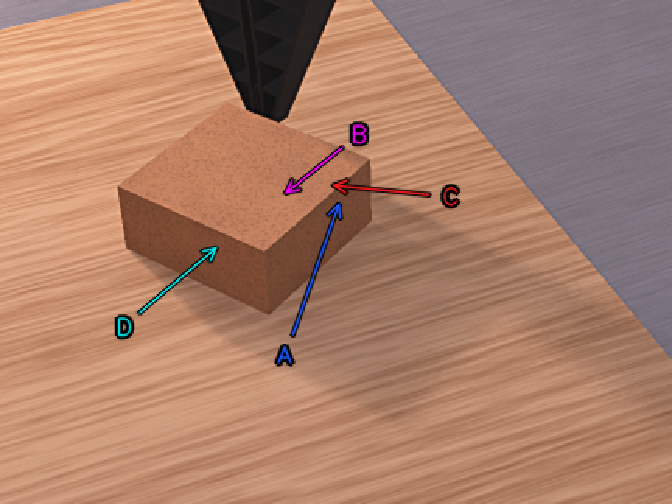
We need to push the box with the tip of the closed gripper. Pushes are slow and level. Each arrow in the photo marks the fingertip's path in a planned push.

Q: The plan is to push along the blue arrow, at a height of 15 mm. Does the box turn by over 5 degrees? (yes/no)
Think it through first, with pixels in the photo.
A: The push goes from (292, 335) to (338, 204).
In the photo, it goes mostly up.
The center of mass is at (247, 203).
The push's line passes right of the center of mass.
Pushing up, right of the center of mass, turns it counterclockwise.
Answer: yes
